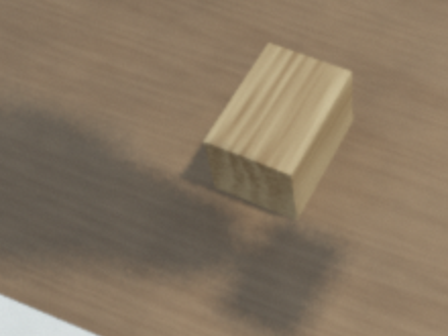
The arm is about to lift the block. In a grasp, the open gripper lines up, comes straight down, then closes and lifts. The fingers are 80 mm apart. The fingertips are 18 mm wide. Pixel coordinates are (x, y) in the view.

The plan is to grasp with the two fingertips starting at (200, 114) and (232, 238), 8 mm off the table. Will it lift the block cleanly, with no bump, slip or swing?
No.
